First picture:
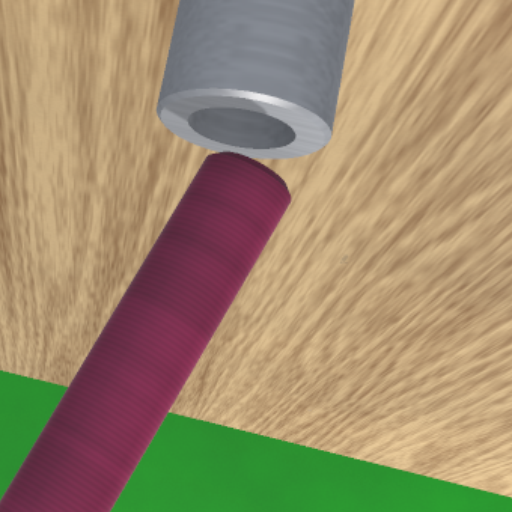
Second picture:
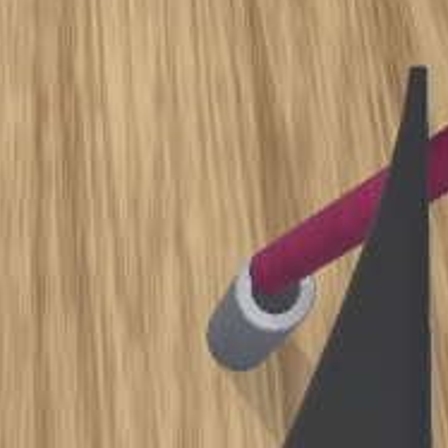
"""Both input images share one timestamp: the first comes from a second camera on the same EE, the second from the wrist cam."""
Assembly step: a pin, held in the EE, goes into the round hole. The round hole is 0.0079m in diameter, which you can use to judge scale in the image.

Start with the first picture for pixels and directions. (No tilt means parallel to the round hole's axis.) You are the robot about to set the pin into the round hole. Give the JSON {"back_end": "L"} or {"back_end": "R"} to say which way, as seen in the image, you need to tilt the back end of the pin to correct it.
{"back_end": "R"}
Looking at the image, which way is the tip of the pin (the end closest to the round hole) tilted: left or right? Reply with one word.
right
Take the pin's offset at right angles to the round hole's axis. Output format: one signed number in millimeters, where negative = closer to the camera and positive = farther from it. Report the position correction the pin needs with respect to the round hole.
-2.0
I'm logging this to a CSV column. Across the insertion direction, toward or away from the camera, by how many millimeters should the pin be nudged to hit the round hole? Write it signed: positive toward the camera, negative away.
2.0
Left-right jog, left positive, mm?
1.4 mm
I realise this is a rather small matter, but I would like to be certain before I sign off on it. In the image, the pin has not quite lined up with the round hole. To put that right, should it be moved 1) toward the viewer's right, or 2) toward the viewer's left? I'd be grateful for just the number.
2
